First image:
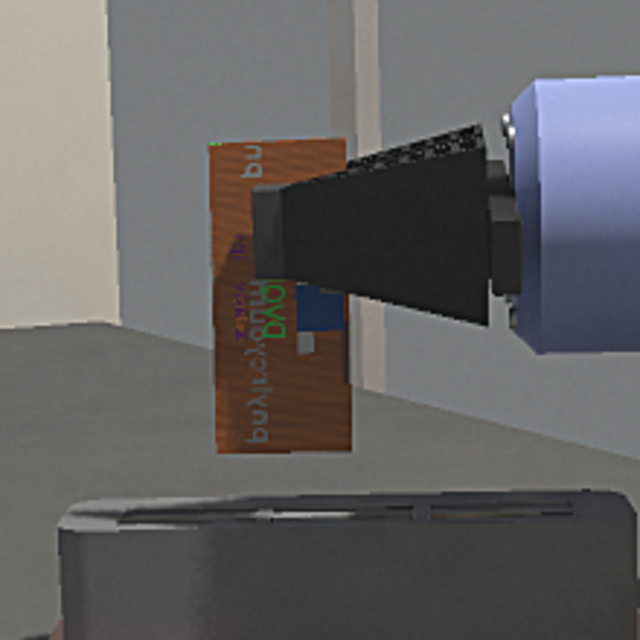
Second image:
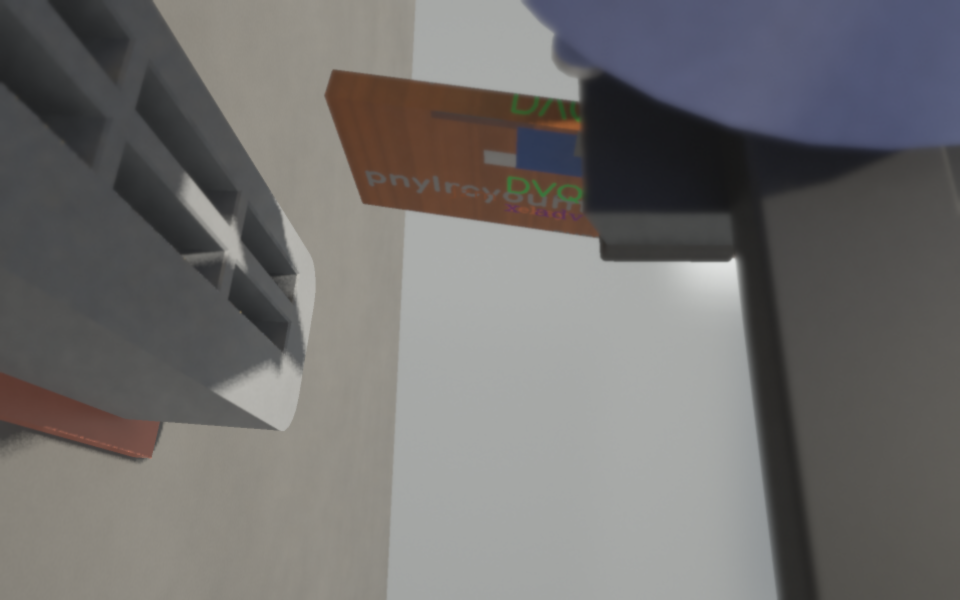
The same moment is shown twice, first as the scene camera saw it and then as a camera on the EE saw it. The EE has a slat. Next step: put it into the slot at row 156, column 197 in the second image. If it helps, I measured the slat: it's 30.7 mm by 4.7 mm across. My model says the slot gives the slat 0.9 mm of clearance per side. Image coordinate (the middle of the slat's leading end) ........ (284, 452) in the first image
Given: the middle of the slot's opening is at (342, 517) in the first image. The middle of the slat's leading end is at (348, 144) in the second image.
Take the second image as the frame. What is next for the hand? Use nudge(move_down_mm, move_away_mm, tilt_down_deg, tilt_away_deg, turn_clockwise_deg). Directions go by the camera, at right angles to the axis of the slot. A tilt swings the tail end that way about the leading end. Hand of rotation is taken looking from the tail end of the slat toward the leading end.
nudge(3.1, -16.3, -5, 3, -2)
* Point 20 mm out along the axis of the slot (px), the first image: (339, 432)
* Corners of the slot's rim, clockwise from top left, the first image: (272, 516), (412, 513), (412, 518), (271, 521)
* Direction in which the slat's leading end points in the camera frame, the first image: [0.03, 1.00, 0.08]
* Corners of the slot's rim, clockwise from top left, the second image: (150, 62), (240, 191), (232, 227), (137, 108)
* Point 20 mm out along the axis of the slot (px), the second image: (337, 164)
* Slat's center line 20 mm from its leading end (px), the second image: (470, 161)
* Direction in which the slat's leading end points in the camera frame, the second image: [-0.98, -0.15, 0.09]
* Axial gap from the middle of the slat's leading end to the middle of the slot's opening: 17.5 mm
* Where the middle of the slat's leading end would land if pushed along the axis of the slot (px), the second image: (241, 138)
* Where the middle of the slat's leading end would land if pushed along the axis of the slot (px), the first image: (286, 527)

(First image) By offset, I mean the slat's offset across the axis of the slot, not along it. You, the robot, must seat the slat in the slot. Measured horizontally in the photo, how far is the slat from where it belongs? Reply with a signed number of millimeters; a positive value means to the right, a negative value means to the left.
-12.8 mm

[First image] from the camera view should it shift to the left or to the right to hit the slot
to the right
